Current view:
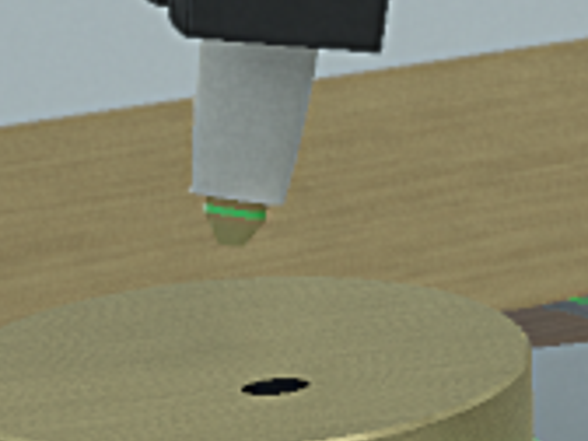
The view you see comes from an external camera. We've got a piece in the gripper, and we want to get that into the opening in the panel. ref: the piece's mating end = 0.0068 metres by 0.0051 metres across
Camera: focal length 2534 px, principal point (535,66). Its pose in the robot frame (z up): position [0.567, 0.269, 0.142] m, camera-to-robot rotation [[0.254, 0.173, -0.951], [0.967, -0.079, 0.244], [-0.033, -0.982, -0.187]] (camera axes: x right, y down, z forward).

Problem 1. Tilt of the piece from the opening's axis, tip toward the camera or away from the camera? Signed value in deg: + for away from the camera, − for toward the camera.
-10

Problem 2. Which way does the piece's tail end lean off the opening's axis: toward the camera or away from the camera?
away

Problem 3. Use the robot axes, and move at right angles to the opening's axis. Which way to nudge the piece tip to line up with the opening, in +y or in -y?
+y

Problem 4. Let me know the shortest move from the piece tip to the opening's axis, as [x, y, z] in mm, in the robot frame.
[2.1, 3.8, 0.0]

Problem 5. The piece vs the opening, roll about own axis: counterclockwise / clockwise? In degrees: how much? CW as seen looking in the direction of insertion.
clockwise, 21°

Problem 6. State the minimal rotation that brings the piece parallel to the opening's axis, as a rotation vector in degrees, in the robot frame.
[13, 8, 0]

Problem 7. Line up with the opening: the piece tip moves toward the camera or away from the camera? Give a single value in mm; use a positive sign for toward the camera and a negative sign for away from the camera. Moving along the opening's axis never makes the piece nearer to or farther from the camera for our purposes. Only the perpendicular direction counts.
1.6

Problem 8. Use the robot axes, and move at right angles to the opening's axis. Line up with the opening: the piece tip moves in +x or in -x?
+x

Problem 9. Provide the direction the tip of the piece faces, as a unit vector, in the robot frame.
[0.14, -0.22, -0.97]

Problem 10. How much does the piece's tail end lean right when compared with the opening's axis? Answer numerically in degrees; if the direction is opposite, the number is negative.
11

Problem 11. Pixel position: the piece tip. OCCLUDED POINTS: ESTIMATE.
(230,245)

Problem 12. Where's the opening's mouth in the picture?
(275,386)

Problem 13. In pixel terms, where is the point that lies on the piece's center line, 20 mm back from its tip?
(256,67)

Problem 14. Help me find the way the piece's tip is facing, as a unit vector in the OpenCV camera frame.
[-0.14, 0.99, 0.00]

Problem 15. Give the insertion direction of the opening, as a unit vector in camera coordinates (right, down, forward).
[0.03, 0.98, 0.19]

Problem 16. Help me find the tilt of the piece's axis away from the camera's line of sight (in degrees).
85°

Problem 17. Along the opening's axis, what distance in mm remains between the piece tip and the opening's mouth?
16.2 mm

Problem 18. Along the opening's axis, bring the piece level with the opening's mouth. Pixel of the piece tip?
(238,384)
